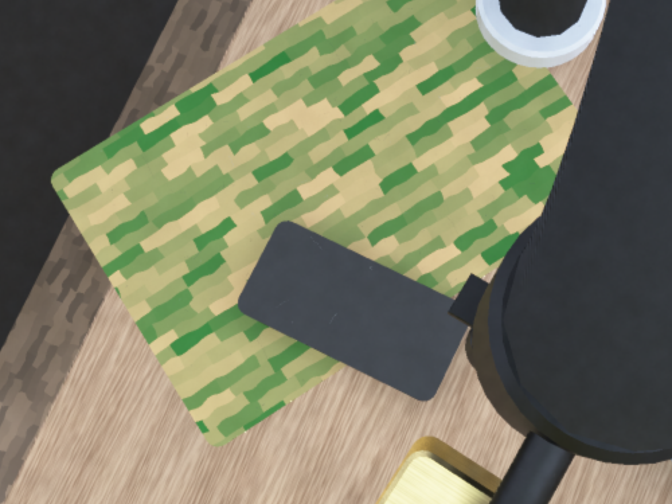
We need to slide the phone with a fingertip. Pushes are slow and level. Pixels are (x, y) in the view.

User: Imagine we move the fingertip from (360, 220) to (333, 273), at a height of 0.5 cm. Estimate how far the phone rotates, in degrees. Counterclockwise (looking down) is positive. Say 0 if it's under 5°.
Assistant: 12
